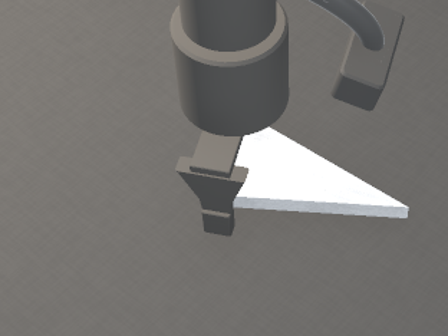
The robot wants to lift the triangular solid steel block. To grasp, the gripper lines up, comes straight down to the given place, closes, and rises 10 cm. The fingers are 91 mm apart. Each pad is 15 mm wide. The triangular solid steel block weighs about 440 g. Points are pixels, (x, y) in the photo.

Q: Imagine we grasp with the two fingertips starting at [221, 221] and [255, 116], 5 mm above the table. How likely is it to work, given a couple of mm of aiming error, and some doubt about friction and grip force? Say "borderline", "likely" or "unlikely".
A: borderline
